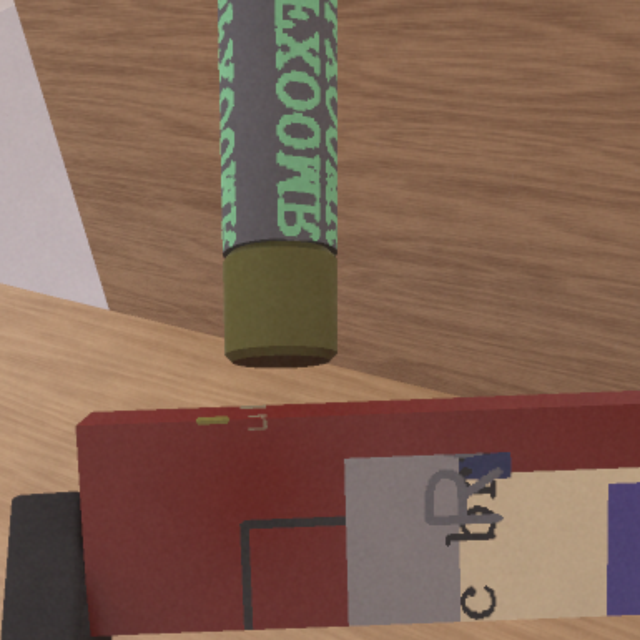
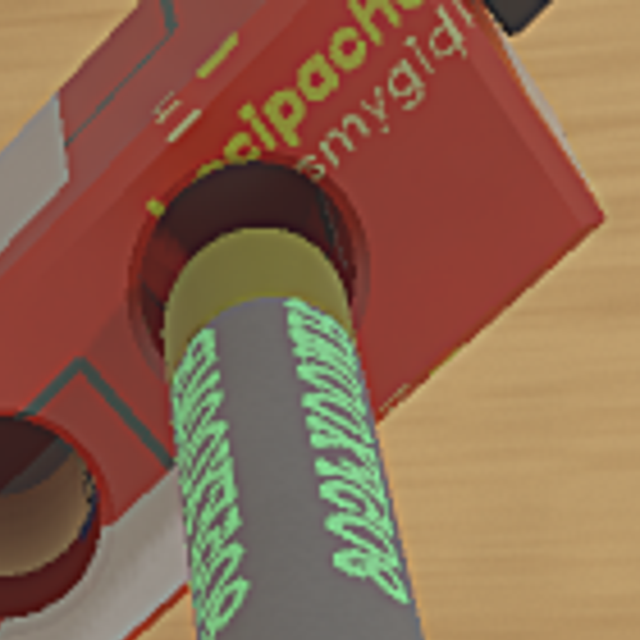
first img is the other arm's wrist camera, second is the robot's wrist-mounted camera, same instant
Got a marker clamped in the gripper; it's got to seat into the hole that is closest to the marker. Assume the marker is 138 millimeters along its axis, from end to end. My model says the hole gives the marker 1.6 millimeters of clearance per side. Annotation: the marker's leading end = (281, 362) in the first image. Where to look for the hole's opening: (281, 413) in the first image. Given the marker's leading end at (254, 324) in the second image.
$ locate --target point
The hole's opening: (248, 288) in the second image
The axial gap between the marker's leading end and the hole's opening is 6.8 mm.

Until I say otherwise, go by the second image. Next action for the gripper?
It's lined up and straight, so guide it straight in.
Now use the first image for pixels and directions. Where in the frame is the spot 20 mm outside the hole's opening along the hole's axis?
(276, 259)
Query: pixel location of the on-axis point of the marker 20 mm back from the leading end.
(279, 205)
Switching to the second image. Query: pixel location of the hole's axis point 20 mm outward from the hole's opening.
(274, 395)
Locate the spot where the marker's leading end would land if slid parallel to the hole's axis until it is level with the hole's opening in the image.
(246, 289)
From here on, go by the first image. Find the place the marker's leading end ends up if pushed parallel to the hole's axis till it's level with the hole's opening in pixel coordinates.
(282, 413)
